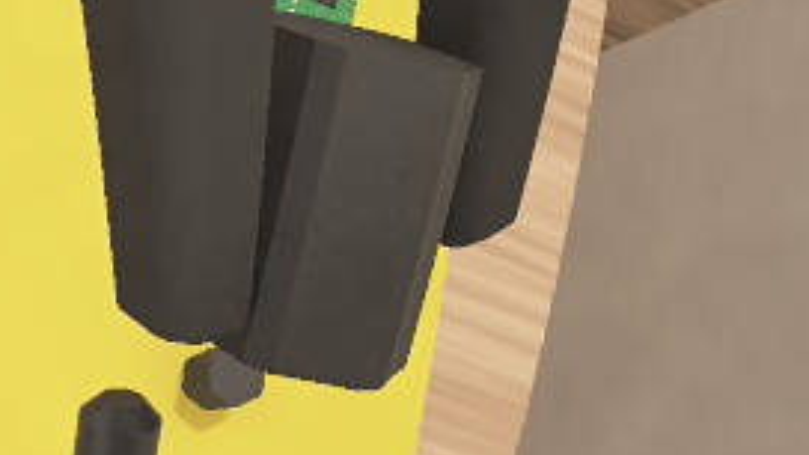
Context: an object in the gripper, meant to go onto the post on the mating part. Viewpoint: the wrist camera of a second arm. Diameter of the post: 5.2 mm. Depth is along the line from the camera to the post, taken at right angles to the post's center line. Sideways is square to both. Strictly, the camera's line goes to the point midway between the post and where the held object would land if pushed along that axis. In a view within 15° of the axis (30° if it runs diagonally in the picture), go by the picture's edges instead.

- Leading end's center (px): (293, 345)
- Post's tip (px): (123, 397)
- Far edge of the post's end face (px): (125, 388)
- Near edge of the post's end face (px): (120, 406)
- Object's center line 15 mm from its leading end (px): (352, 103)
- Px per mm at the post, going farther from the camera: 6.9
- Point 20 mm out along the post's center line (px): (161, 69)
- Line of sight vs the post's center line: 66 degrees
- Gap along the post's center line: 3.8 mm
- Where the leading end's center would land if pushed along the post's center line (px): (283, 402)
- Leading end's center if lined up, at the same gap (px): (130, 338)
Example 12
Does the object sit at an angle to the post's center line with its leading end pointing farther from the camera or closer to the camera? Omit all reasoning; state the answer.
Closer
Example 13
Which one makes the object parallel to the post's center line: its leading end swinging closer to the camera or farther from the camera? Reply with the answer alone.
Farther
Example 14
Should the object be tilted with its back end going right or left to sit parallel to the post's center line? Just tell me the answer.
Left
